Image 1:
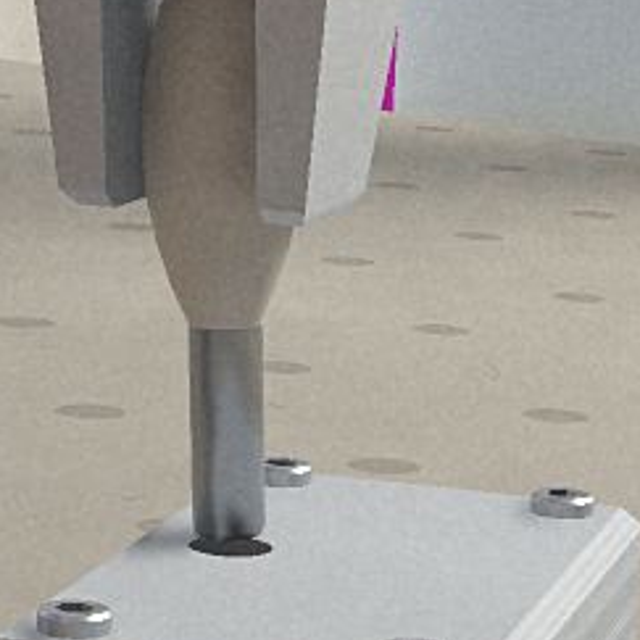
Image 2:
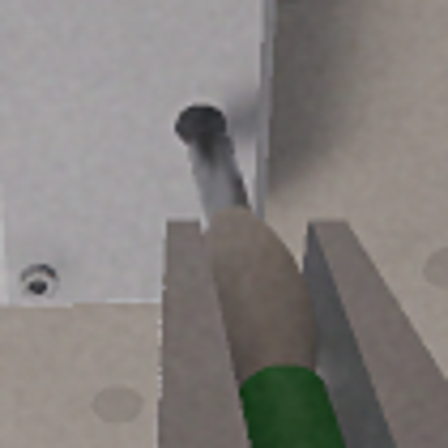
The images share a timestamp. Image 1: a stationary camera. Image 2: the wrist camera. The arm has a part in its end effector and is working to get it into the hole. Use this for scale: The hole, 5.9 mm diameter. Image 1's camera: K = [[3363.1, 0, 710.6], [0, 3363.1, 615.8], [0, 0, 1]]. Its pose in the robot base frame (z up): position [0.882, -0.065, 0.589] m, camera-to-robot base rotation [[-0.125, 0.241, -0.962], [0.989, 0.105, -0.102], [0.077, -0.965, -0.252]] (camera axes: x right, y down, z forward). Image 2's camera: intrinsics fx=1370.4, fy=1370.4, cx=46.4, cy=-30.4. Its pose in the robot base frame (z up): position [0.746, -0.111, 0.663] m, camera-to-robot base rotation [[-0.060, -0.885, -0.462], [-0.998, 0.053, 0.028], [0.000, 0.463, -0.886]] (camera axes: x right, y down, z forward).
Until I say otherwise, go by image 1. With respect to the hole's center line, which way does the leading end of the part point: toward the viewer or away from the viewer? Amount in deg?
away, 1°
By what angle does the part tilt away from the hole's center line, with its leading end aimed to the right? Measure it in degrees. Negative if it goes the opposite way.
3
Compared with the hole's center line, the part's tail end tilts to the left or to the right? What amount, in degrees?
left, 3°
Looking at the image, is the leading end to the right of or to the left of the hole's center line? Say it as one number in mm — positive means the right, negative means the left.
-0.1
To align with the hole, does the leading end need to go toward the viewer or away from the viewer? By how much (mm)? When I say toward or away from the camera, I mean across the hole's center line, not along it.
toward, 3.0 mm
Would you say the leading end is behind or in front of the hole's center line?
behind
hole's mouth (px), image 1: (230, 546)
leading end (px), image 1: (229, 532)
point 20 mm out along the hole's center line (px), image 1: (242, 265)
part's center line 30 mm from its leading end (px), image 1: (221, 110)
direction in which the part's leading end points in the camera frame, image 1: [-0.02, 0.96, 0.27]
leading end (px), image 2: (209, 147)
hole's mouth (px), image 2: (201, 125)
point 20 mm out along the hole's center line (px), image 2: (220, 236)
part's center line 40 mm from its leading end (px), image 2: (280, 394)
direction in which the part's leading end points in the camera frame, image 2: [-0.05, -0.43, 0.90]
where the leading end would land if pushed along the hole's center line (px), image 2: (208, 145)
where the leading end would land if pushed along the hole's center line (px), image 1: (229, 536)
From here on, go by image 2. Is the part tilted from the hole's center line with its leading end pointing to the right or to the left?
left
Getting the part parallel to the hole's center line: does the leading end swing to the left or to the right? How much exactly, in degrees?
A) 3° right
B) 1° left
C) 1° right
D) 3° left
A
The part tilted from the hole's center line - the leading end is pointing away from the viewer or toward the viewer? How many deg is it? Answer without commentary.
away, 1°
